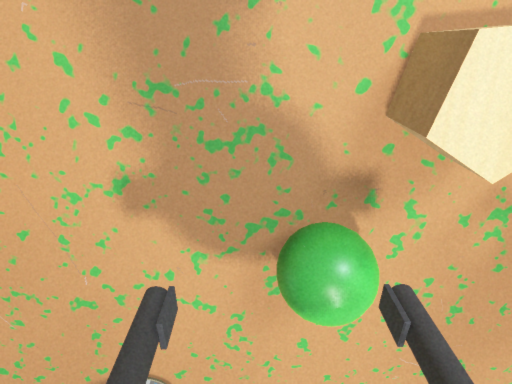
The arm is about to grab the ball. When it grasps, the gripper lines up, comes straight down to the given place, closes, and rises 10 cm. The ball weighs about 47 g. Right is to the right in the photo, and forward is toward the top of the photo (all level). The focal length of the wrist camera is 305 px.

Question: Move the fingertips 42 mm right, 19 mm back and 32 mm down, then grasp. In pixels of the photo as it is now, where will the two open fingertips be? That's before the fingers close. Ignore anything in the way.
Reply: [275, 276] and [430, 275]

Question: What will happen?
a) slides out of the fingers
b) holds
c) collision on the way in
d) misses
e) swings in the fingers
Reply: b
